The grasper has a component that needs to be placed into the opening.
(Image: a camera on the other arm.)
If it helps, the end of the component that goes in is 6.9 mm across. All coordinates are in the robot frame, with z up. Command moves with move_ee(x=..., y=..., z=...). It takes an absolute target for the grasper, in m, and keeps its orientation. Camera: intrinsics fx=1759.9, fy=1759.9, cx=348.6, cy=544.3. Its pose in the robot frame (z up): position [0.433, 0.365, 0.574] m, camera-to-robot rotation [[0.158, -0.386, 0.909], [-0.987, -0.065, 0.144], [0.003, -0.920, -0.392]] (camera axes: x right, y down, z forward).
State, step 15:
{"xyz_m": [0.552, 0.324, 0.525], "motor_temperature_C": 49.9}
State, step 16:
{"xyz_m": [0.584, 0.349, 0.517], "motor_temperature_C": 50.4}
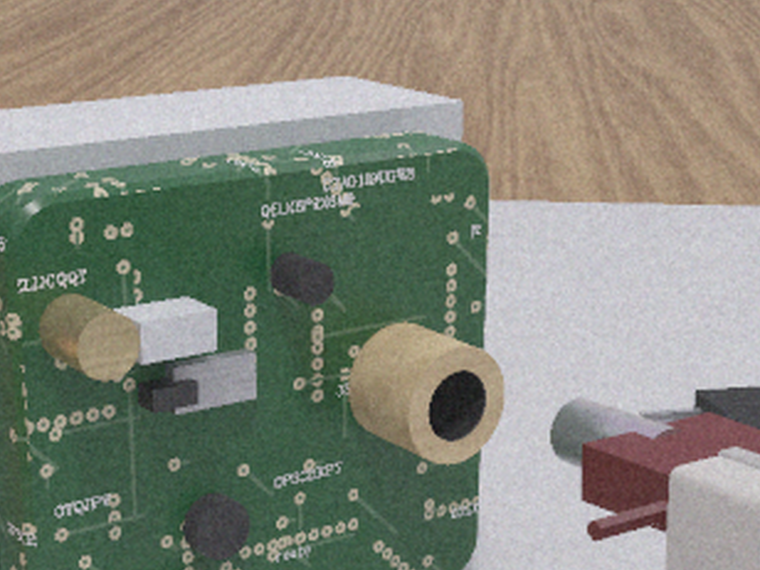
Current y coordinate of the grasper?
0.349
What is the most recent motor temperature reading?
50.4 C
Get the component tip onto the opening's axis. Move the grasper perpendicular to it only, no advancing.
move_ee(x=0.584, y=0.349, z=0.514)
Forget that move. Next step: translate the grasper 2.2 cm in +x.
move_ee(x=0.606, y=0.349, z=0.517)
